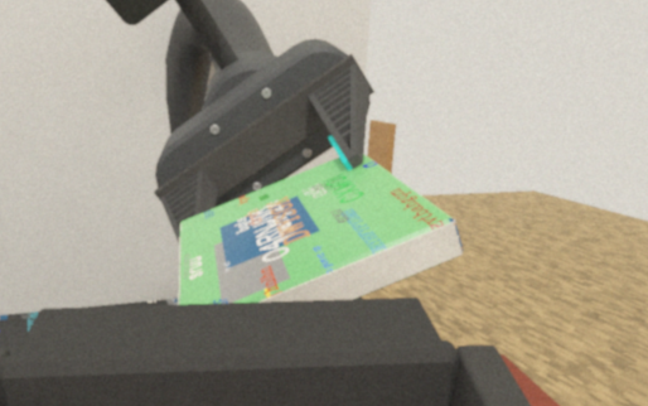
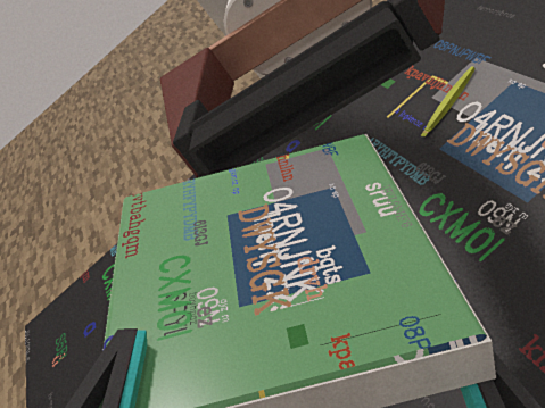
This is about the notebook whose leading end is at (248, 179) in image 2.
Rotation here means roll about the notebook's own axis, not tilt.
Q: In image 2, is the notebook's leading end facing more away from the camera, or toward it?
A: Away
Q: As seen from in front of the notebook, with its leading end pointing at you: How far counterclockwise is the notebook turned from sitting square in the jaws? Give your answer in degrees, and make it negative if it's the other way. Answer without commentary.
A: -14
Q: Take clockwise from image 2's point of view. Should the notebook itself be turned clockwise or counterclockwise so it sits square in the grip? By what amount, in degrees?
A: 14° clockwise
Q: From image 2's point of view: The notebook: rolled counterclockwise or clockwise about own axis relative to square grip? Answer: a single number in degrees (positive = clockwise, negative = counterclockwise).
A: -14
